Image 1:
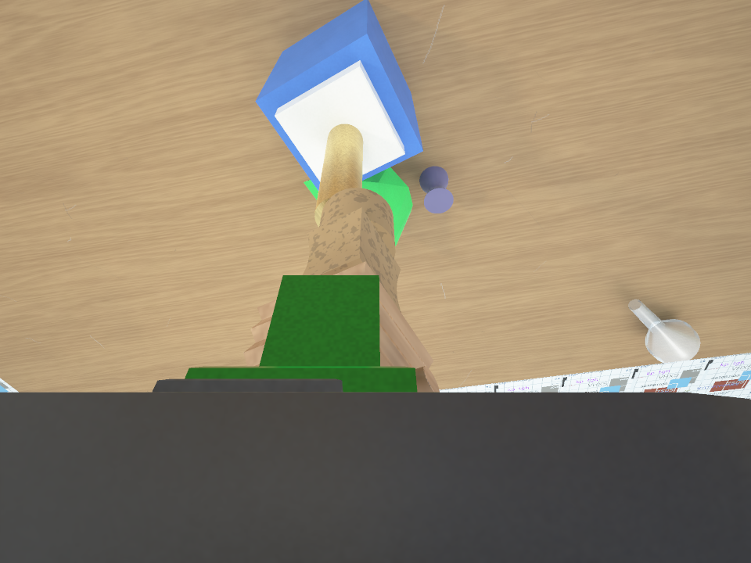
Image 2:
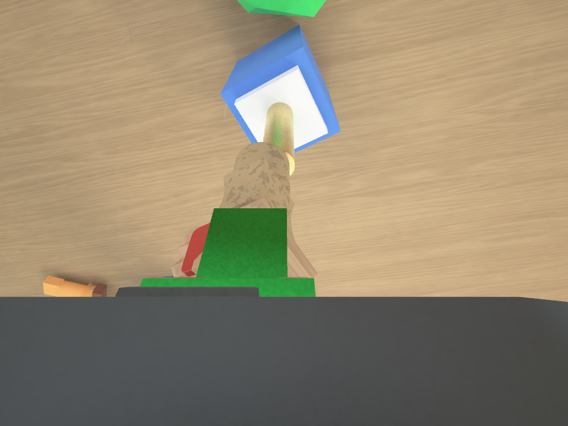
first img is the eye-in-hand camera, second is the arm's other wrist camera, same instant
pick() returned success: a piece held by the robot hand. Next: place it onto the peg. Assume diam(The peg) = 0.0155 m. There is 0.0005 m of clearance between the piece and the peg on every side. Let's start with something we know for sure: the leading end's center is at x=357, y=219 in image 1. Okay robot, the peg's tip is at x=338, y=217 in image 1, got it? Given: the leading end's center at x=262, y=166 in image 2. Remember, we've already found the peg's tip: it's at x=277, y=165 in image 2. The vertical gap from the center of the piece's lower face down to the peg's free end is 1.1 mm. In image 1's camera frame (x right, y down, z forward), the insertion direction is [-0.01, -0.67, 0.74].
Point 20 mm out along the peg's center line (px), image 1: x=334, y=255
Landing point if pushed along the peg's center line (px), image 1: x=357, y=218
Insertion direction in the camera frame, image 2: [0.01, -0.61, 0.79]
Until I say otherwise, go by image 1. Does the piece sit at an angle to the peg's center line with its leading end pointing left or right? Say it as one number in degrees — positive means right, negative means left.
1
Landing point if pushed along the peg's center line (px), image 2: x=262, y=165
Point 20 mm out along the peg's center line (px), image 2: x=275, y=191
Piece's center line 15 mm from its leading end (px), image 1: x=355, y=246
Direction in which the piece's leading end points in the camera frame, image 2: [0.00, -0.64, 0.77]
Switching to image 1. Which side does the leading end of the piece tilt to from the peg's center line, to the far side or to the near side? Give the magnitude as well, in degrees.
2 deg to the far side
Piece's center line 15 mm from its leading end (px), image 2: x=260, y=186
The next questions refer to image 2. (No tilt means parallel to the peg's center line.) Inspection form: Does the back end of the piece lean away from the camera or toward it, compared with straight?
The back end leans 2° away from the camera.
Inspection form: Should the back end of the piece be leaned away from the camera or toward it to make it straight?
The back end should be leaned 2° toward the camera.
